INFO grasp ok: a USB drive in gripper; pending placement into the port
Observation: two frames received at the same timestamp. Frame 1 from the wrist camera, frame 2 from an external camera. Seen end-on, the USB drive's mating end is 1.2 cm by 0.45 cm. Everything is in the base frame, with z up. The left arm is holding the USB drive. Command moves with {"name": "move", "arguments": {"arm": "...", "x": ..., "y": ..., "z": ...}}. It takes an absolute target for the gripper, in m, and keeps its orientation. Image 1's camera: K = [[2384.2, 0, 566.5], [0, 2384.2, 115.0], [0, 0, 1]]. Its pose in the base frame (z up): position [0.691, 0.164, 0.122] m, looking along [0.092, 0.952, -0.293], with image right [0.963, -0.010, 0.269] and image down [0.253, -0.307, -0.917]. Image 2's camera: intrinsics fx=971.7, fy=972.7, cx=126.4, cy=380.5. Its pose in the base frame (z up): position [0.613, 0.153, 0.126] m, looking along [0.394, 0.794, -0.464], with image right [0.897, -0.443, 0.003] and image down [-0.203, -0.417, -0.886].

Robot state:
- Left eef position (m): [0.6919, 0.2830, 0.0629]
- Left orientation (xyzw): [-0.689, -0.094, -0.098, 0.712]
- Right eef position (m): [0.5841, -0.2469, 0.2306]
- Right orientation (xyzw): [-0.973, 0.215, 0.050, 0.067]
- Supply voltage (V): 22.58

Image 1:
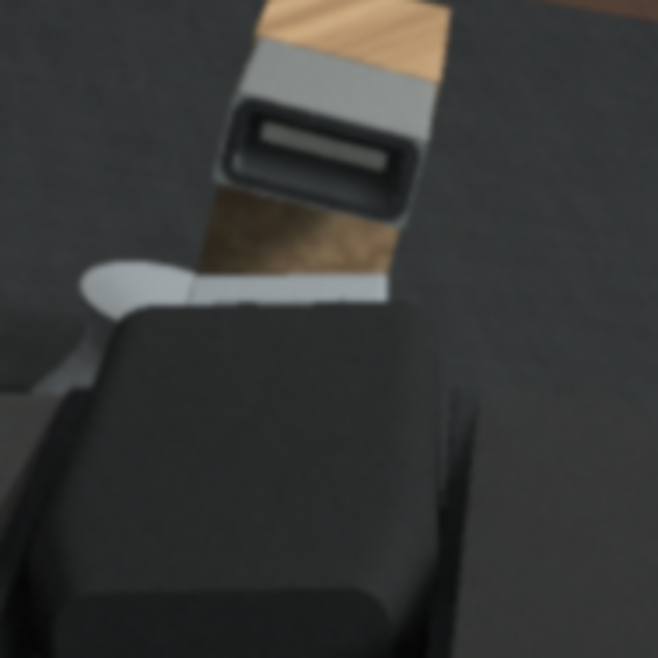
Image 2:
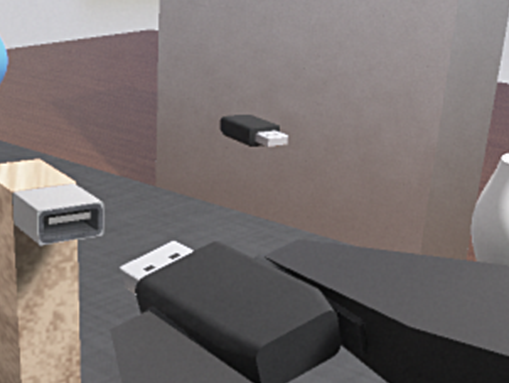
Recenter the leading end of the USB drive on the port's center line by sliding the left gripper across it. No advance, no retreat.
{"name": "move", "arguments": {"arm": "left", "x": 0.6912, "y": 0.2830, "z": 0.0604}}
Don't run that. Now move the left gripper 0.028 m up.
{"name": "move", "arguments": {"arm": "left", "x": 0.6919, "y": 0.2830, "z": 0.0909}}
